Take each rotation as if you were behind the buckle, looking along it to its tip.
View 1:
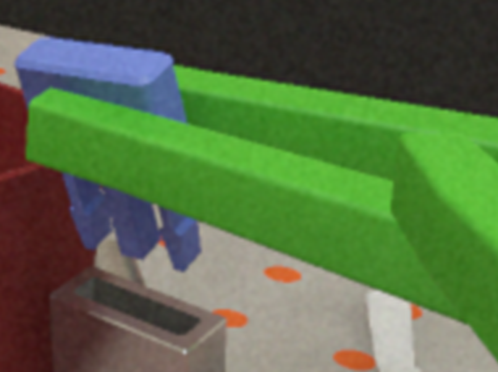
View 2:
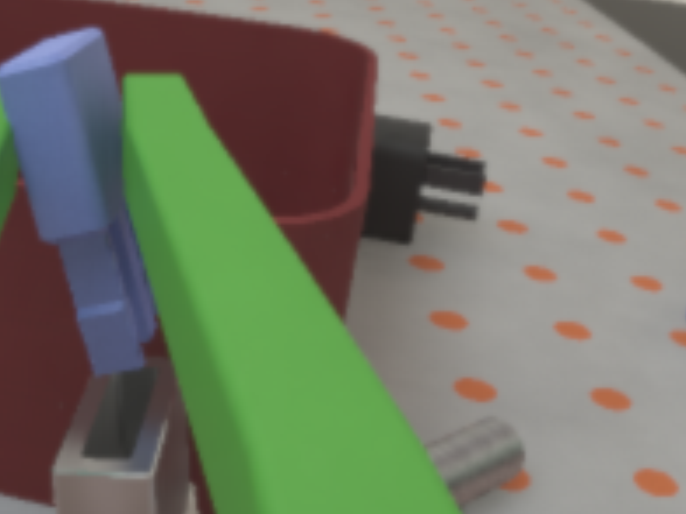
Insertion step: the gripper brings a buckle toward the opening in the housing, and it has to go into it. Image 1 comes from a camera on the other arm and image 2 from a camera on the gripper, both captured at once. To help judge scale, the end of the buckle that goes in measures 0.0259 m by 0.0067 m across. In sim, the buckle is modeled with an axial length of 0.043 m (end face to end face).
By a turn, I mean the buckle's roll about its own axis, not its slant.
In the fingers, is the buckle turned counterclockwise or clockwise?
clockwise

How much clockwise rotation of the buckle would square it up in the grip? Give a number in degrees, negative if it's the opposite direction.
-11
